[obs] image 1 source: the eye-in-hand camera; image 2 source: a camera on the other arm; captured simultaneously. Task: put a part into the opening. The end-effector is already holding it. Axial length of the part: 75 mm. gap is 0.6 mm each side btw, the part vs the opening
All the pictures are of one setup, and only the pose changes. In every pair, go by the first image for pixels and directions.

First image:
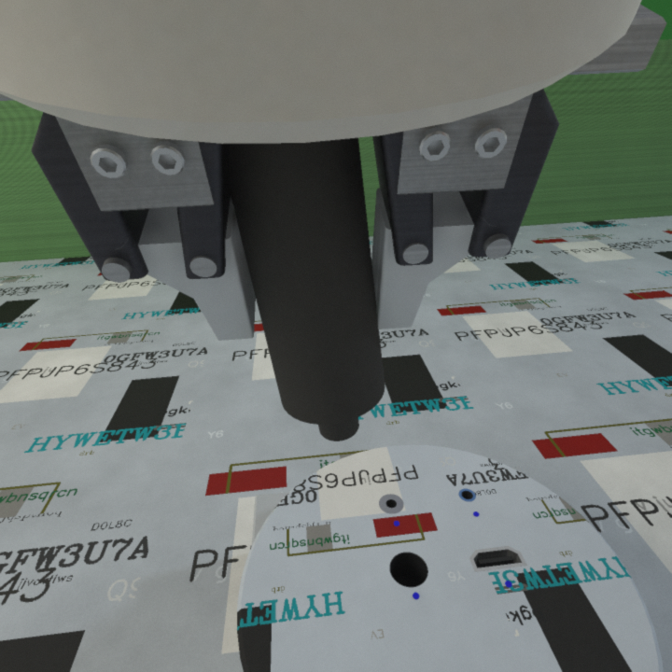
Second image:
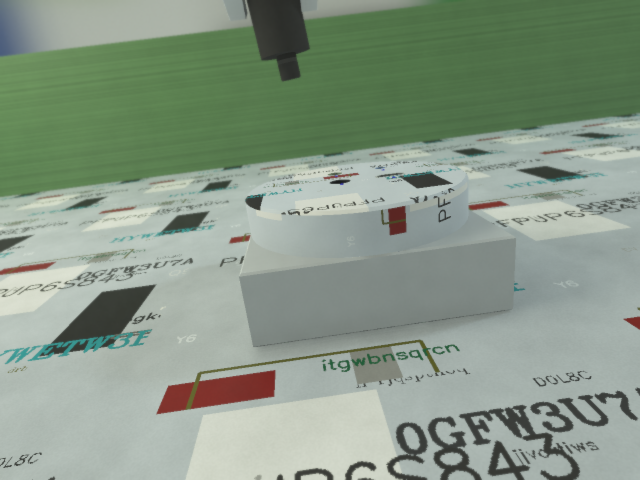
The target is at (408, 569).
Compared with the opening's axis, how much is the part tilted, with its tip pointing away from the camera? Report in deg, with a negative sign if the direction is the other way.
1
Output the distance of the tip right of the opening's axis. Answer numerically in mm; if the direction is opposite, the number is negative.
-20
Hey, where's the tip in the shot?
(339, 428)
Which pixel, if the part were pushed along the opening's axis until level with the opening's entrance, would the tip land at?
(346, 567)

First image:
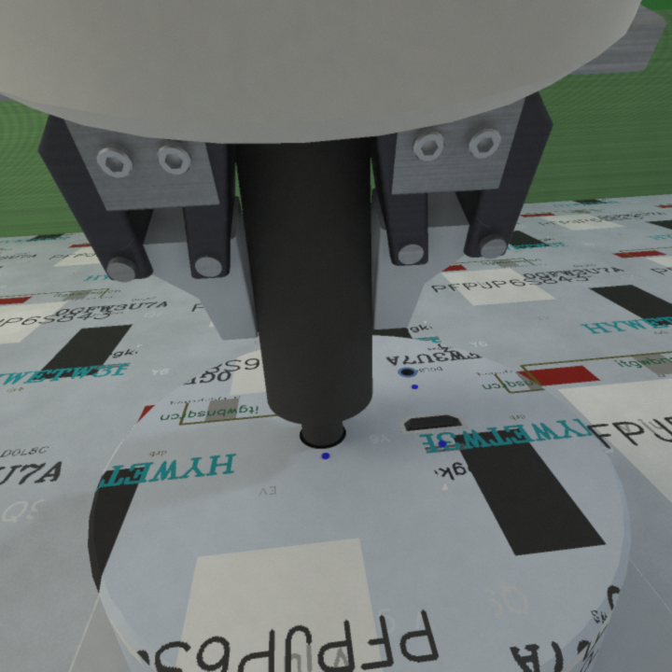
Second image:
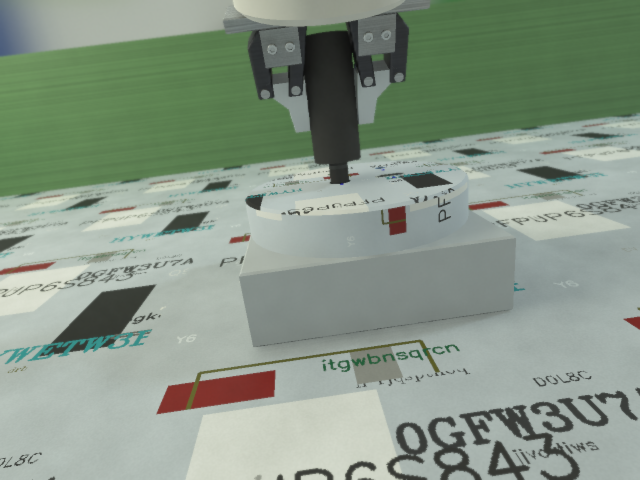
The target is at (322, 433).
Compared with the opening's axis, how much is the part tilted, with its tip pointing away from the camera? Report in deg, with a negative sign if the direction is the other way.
0
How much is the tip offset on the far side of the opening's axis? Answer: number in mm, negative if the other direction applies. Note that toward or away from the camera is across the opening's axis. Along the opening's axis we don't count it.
0
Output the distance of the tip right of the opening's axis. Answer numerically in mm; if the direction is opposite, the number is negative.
0
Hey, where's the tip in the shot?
(322, 432)
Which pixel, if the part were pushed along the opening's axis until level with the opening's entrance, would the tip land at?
(322, 433)

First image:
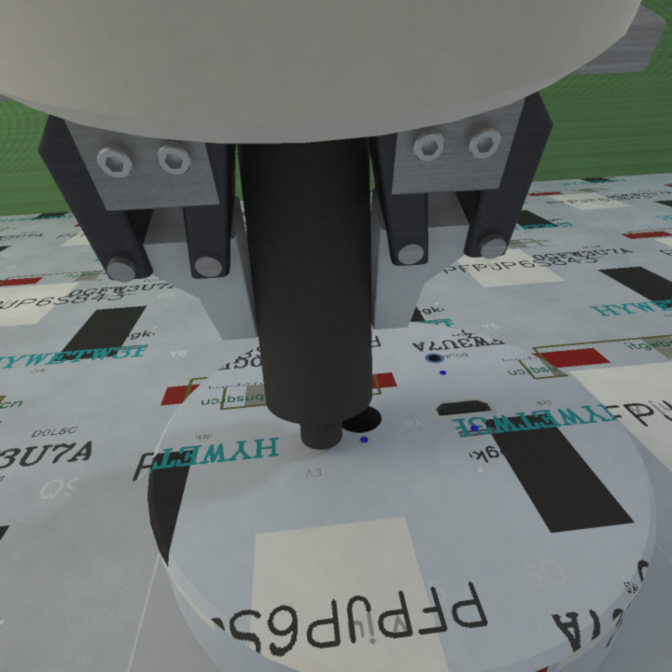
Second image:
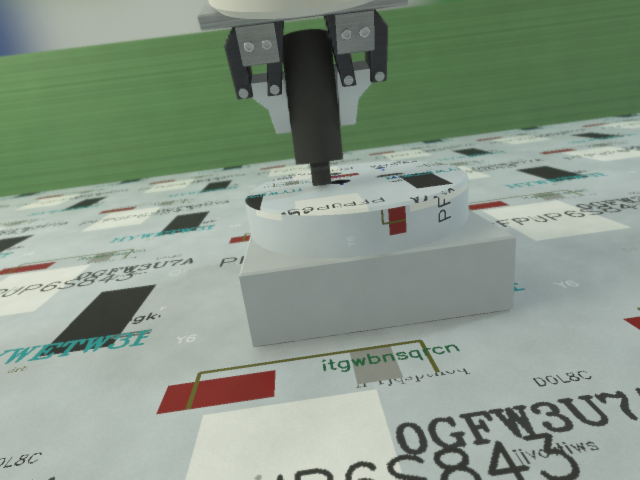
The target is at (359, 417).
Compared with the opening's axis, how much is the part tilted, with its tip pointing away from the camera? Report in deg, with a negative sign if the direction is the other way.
-7
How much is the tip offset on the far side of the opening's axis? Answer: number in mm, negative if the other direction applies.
-9
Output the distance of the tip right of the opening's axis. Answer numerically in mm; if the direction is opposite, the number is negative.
-10
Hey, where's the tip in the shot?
(321, 437)
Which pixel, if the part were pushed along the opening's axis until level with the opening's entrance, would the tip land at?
(322, 441)
